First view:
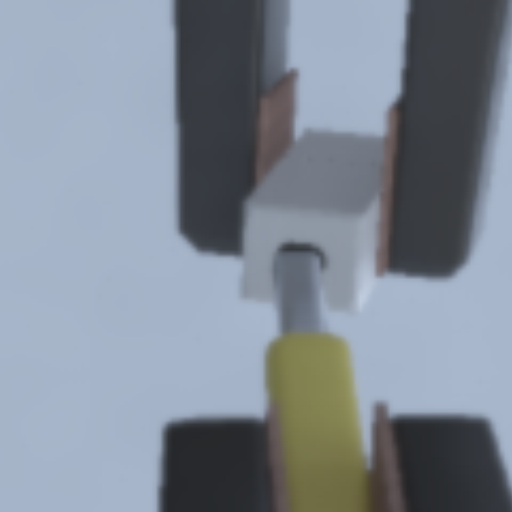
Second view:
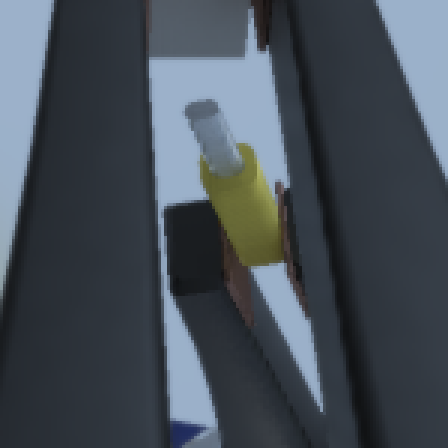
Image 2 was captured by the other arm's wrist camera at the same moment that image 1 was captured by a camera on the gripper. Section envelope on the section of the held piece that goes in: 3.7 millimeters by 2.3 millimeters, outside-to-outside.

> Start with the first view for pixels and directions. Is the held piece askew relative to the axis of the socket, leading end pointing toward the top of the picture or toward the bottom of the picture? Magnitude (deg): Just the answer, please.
14.3° up

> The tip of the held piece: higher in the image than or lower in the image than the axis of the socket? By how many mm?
2.6 mm higher

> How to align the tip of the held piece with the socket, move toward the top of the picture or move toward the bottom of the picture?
Down

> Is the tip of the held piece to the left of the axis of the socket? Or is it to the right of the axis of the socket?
Right

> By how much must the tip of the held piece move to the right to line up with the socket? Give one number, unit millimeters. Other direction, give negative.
-1.3

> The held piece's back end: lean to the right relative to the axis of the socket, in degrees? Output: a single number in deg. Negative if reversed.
15.8
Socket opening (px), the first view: (300, 259)
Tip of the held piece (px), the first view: (295, 263)
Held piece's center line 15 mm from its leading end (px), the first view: (309, 378)
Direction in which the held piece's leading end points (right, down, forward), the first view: [0.00, -0.62, 0.79]
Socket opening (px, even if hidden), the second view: (191, 30)
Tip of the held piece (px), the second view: (201, 109)
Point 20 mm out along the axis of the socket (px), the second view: (182, 166)
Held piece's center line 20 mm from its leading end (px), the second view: (239, 193)
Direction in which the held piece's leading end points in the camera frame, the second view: [-0.28, -0.56, -0.78]
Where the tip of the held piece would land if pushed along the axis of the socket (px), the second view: (206, 49)
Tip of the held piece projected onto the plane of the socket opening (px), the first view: (318, 230)

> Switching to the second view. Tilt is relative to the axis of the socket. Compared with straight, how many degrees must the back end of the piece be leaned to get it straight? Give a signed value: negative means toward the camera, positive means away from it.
-16.3°

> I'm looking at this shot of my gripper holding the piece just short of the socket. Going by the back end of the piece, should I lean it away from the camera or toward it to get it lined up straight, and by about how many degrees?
Toward the camera, 16.3°
